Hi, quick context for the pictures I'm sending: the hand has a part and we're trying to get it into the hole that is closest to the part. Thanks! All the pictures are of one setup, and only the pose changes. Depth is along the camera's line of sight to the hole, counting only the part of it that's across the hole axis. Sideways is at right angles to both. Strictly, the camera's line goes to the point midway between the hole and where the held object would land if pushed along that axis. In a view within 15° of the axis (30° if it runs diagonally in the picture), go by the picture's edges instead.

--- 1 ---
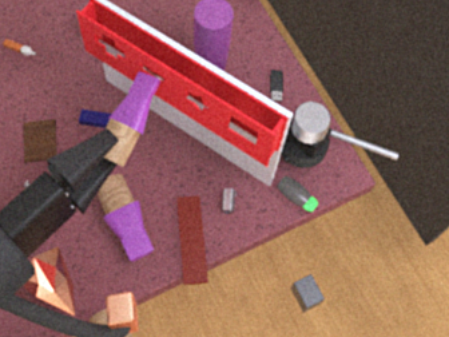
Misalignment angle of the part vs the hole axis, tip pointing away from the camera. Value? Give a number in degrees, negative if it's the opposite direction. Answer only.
-13
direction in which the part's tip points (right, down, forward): [0.44, -0.87, 0.21]

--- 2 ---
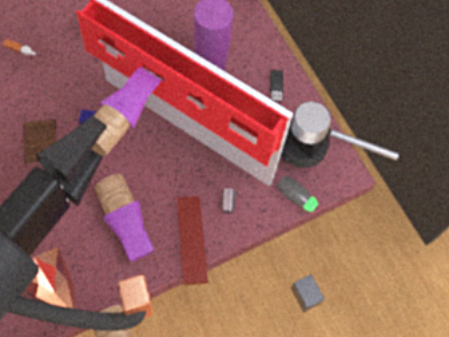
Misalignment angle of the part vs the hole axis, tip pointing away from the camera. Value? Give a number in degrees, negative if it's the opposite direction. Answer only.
0
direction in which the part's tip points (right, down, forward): [0.57, -0.69, 0.44]

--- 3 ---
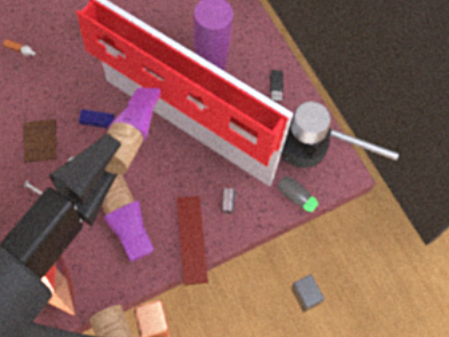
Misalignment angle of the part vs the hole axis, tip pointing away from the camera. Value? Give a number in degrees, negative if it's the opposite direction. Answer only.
15
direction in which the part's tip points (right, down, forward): [0.35, -0.68, 0.65]

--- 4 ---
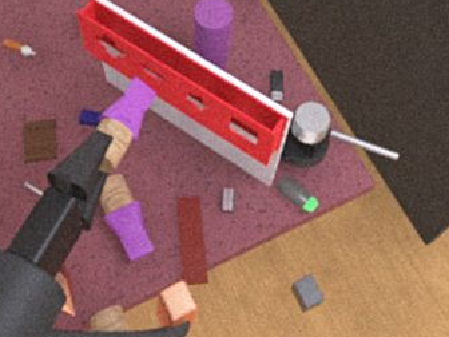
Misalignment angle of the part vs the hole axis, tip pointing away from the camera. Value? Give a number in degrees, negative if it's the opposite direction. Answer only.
11
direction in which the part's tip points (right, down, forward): [0.40, -0.70, 0.60]

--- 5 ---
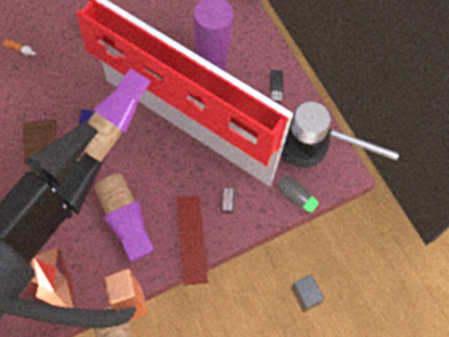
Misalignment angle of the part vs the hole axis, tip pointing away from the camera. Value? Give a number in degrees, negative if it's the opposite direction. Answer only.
-17
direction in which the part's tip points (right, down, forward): [0.57, -0.81, 0.16]

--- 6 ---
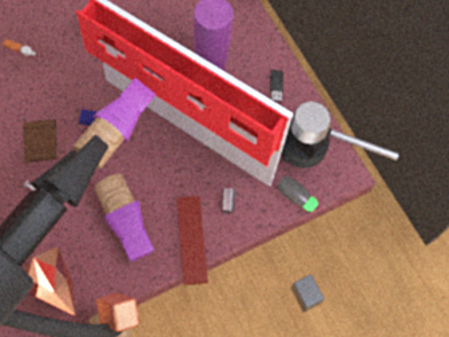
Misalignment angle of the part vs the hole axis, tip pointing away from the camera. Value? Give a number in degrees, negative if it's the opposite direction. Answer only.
-1
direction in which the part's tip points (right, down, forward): [0.57, -0.71, 0.42]
